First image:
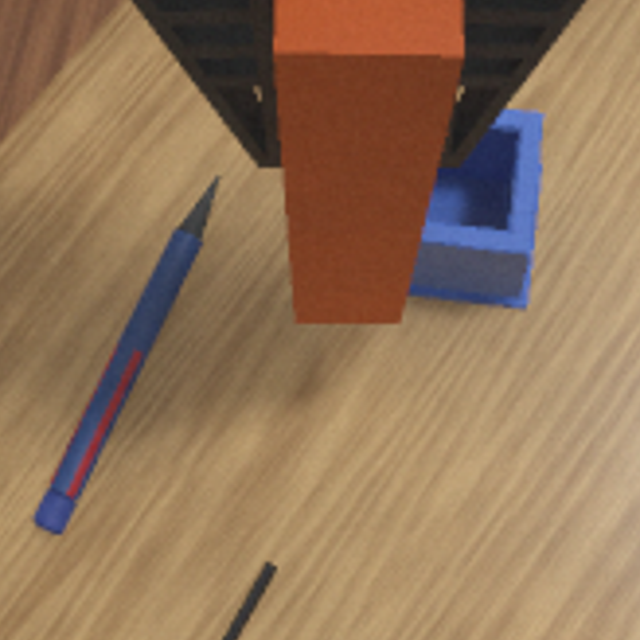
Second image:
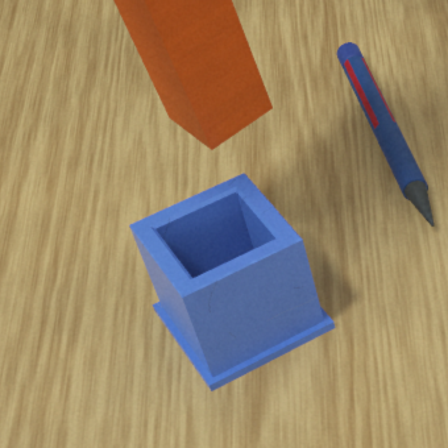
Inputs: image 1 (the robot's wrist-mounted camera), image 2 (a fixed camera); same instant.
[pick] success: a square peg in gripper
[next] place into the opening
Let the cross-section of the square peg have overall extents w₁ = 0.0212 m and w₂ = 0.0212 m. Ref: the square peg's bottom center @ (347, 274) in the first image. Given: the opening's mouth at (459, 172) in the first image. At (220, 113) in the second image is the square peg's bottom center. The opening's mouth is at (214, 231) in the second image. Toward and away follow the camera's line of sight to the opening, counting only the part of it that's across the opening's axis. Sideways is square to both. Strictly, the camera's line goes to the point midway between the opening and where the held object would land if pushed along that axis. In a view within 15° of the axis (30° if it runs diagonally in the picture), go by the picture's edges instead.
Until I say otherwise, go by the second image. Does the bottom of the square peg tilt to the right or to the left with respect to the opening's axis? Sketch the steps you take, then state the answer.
Bottom at (220, 113)
30 mm back along its center line: (183, 24)
If it were straight, that would be at (192, 19)
The difference has a component of 10.9 px to the left
At about 3.92 px/mm, that's 10.9 / 3.92 = 2.8 mm
Its back end leans asin(2.8 / 30) = 5° that way, so its bottom points to the right
Final answer: right

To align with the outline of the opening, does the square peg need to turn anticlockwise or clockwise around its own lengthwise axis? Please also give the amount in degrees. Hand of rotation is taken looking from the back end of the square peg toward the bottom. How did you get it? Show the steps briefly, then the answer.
Across its bottom, its midline runs from (190, 133) to (251, 92)
Matched to the opening, that would run from (187, 131) to (254, 95)
So it's rolled about 9° anticlockwise
Final answer: 9° clockwise

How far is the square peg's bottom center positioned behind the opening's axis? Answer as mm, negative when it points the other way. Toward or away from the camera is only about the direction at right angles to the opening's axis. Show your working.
The second image: bottom at (220, 113), opening at (214, 231)
The first image: bottom at (347, 274), opening at (459, 172)
Let g be the gap along the axis, d the offset away from the second image's camera, and s the offset to the right in the second image
s ≈ 11.2 mm
In the second image it looks 30.5 mm out along the axis: 0.77 g + 0.64 d - 0.01 s = 30.5
In the first image it looks -21.5 mm out along the axis: 0.4 g - 0.86 d + 0.31 s = -21.5
Solving: g = 11.3 mm, d = 34.3 mm
Final answer: 34.3

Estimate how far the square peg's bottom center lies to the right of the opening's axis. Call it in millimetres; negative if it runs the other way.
11.2
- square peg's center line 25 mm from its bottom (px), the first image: (350, 230)
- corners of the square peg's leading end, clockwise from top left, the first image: (296, 224), (399, 226), (400, 324), (294, 323)
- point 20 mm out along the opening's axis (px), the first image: (461, 133)
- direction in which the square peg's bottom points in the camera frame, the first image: [-0.03, 0.39, 0.92]
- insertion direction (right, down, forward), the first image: [0.07, 0.40, 0.92]
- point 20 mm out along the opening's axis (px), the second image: (194, 172)
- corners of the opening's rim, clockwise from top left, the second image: (154, 226), (235, 189), (275, 236), (191, 276)
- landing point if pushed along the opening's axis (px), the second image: (230, 145)
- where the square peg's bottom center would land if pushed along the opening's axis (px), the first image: (352, 291)

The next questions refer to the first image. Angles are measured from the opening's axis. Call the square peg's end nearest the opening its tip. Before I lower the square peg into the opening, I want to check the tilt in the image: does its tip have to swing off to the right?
Yes

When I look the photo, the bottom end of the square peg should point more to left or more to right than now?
right

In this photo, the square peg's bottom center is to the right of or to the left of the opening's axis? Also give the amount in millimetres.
25.5 mm left
